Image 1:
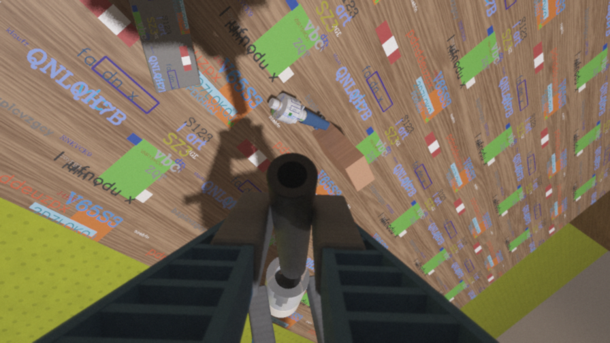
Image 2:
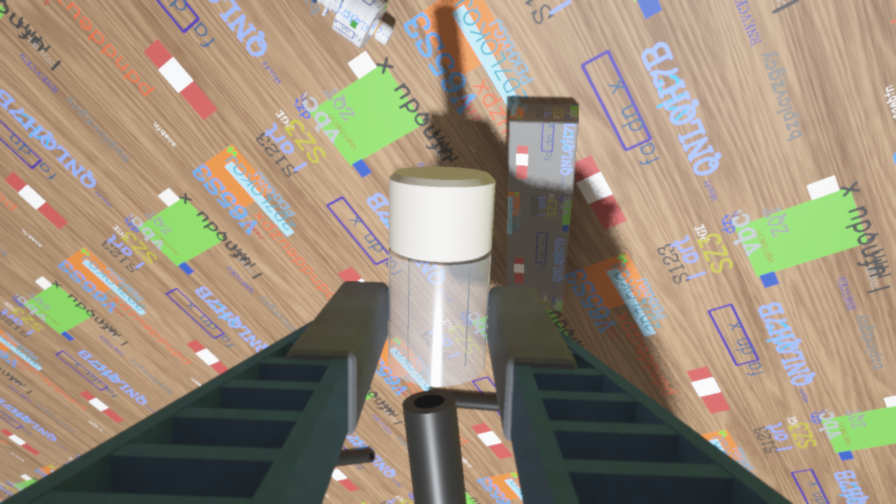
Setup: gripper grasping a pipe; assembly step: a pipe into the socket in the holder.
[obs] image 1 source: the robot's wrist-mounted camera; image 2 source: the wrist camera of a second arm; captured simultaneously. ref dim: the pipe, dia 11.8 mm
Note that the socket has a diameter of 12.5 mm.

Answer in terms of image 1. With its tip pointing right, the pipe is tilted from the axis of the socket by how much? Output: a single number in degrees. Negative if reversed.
+4

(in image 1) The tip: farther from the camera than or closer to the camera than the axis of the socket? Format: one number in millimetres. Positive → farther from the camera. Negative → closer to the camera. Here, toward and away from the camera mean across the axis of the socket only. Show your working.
Image 1: tip at (292,265), socket at (288,275)
Image 2: tip at (429,401), socket at (436,361)
Let g be the gap along the axis, d the offset away from image 1's camera, and s the offset to the right in image 1
s ≈ 0.8 mm
In image 1 it looks 4.8 mm out along the axis: 0.32 g + 0.95 d - 0.01 s = 4.8
In image 2 it looks 8.5 mm out along the axis: 0.89 g - 0.4 d + 0.21 s = 8.5
Solving: g = 10.1 mm, d = 1.7 mm
=> +1.7

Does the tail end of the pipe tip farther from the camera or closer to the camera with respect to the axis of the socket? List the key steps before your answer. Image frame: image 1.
Tip at (292,265)
50 mm back along its center line: (292,232)
If it were straight, that would be at (308,215)
The difference has a component of 20.3 px closer to the camera
At about 2.68 px/mm, that's 20.3 / 2.68 = 7.6 mm
Its tail end leans asin(7.6 / 50) = 9° that way, so its tip points farther from the camera
=> closer

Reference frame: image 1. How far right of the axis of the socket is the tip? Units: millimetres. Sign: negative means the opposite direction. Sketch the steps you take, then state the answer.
Tip at (292,265), socket at (288,275)
Gap along the axis ≈ 10.1 mm
Pushed straight in, it lands at (290,273)
Its miss has a component of 1.6 px right
Scale that way ≈ 2.12 px/mm
Offset = 1.6 / 2.12 = 0.8 mm
=> +0.8
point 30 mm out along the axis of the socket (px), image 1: (295,251)
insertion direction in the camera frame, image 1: [-0.13, 0.55, 0.82]
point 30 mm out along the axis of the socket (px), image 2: (433,481)
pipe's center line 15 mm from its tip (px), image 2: (436,463)
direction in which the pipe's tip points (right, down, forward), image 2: [-0.10, -0.98, -0.18]
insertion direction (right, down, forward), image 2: [0.03, -0.96, -0.28]
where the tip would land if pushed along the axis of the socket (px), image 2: (430,359)
